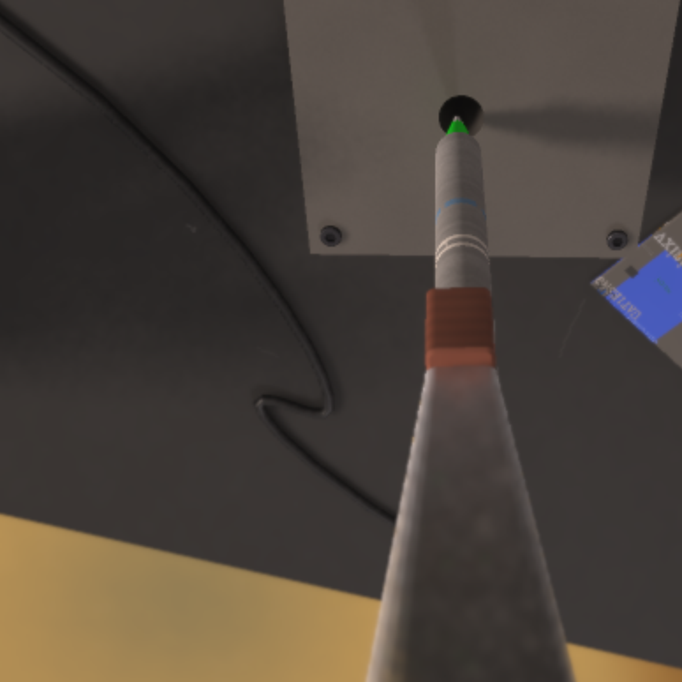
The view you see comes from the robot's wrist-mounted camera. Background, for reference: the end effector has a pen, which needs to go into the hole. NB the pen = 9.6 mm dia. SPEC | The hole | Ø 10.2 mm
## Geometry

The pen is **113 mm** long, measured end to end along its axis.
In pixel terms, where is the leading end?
(457, 118)
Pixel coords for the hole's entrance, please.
(461, 117)
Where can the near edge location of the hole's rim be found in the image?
(460, 95)
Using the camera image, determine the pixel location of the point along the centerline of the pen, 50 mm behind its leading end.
(461, 232)
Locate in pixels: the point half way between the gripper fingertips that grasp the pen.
(460, 364)
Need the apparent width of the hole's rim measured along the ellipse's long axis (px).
46 px
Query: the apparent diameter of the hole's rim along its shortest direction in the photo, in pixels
44 px
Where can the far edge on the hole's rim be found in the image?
(462, 139)
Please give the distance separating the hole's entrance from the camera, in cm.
22.7 cm
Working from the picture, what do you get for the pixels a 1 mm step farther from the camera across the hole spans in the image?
4.3
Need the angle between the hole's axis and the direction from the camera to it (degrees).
24°
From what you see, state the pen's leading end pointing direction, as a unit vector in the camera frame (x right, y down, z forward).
[-0.04, -0.69, 0.72]
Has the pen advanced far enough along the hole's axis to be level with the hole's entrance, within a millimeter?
Yes
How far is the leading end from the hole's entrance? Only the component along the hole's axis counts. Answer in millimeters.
0.2 mm
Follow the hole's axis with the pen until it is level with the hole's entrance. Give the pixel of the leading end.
(457, 117)
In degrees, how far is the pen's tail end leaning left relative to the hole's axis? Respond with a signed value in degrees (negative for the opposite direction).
0
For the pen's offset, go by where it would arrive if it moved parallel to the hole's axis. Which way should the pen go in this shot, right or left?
It should go right.
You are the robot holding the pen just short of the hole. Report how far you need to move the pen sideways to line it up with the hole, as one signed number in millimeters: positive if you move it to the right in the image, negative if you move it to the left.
+0.9 mm
